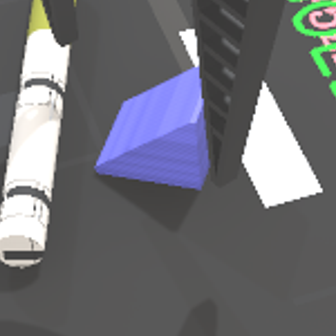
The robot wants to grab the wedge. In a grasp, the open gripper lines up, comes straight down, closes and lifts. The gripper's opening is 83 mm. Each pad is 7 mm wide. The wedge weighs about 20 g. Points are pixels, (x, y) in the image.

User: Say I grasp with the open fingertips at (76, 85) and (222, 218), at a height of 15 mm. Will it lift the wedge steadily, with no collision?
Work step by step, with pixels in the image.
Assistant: Way in: clear.
The fingers overlap it by 9 mm from their tips.
They meet a corner or a slope.
That's too steep for friction to hold.
Answer: No
